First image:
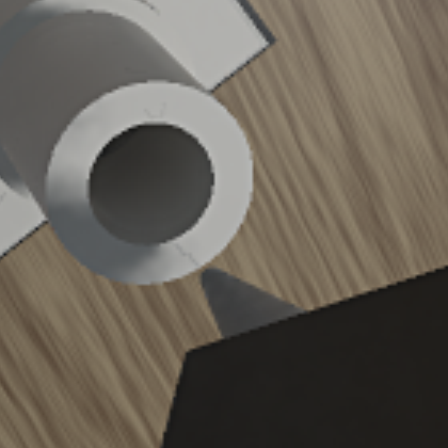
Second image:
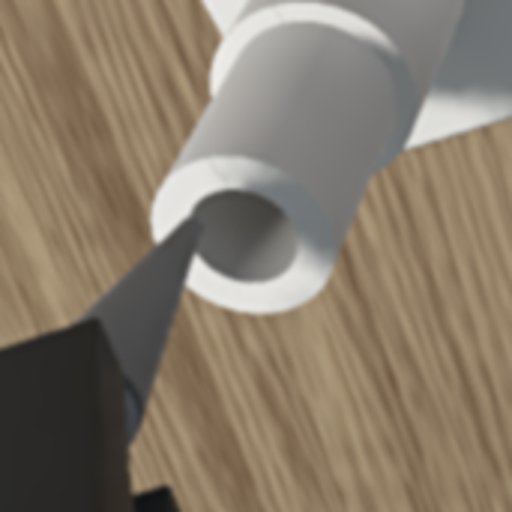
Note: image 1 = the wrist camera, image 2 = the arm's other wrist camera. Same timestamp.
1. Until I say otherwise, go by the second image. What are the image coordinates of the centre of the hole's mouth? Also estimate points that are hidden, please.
(241, 237)
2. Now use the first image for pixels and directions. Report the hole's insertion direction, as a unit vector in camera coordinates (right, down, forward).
[-0.35, -0.35, 0.87]
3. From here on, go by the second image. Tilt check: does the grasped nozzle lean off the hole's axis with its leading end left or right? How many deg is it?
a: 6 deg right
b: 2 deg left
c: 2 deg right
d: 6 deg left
c
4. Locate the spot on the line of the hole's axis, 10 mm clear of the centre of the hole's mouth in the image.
(209, 301)
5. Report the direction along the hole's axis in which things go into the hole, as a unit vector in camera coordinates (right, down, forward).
[0.38, -0.61, 0.69]
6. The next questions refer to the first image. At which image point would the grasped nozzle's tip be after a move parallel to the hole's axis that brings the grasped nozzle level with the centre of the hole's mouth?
(187, 247)
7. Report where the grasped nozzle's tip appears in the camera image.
(211, 278)
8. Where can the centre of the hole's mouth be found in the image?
(151, 184)
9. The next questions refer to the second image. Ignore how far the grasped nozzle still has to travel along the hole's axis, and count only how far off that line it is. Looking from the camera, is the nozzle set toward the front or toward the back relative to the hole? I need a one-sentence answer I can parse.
It is set toward the front.
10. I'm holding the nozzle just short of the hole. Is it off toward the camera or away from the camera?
It's off toward the camera.
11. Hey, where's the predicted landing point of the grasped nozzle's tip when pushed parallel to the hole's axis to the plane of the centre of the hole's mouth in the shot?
(217, 178)
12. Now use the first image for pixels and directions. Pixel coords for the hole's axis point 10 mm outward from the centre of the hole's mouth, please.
(182, 224)
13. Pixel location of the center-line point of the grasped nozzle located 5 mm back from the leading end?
(231, 299)
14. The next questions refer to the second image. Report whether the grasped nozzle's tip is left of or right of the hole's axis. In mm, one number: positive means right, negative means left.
-4
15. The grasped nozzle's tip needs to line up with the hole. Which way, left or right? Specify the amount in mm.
4 mm right
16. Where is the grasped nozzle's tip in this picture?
(192, 225)
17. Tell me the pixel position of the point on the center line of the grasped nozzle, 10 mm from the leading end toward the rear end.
(150, 292)
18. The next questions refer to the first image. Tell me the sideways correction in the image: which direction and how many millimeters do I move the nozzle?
Left, 3 mm
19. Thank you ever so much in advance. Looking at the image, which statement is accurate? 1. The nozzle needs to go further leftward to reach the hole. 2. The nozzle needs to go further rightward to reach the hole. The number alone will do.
1
